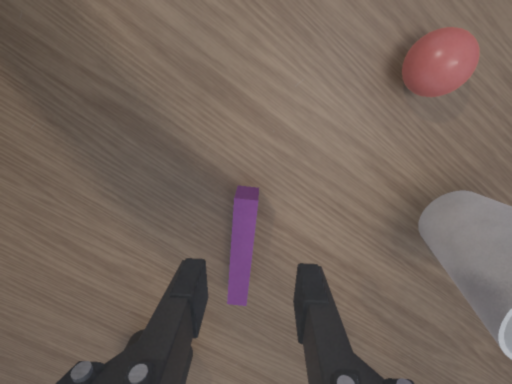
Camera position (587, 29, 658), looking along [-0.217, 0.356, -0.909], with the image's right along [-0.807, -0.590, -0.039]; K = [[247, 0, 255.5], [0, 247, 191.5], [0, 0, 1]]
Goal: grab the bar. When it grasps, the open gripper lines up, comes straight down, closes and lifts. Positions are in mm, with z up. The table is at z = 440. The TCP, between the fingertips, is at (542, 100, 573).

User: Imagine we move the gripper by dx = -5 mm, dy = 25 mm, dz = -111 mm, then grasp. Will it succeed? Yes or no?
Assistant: Yes

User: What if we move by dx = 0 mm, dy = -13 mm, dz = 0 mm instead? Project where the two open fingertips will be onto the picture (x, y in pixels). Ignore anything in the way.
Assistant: (222, 262) and (314, 266)

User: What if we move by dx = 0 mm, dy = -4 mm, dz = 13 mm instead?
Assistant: (205, 297) and (305, 302)

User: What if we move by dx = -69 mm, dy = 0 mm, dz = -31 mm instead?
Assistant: (311, 295) and (375, 298)

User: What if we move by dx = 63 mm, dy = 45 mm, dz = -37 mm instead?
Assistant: (93, 229) and (158, 232)
